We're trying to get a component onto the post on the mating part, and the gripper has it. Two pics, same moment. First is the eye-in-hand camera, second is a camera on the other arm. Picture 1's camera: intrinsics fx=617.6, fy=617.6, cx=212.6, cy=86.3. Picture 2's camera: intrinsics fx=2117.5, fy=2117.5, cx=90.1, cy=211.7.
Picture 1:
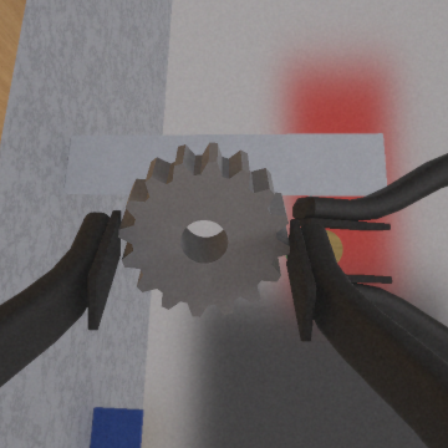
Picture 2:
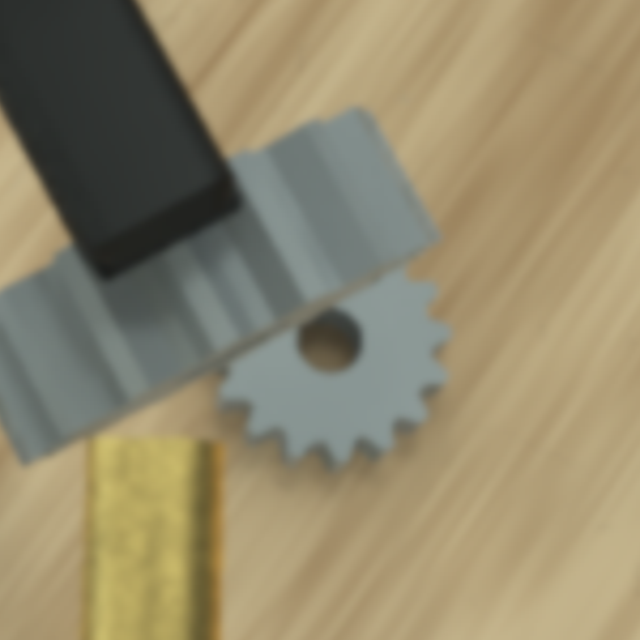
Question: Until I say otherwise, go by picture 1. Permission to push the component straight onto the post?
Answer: Not yet. Tilt the component's tail end 2 degrees left and 30 degrees up in the image, pivoting on its leading end. Shift the component 32.4 mm right and 8.0 mm down in the image. Then push it straight on.
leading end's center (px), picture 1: (205, 217)
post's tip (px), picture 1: (324, 248)
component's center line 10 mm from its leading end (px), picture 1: (204, 235)
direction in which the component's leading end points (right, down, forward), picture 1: [0.01, -0.25, 0.97]
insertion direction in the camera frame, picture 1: [0.06, 0.27, 0.96]
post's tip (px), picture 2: (155, 443)
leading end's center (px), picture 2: (232, 354)
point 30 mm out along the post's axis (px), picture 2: (166, 49)
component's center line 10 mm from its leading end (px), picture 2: (179, 256)
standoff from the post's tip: 11.0 mm
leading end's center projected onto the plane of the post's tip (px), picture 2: (230, 477)
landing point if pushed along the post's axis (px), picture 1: (208, 219)
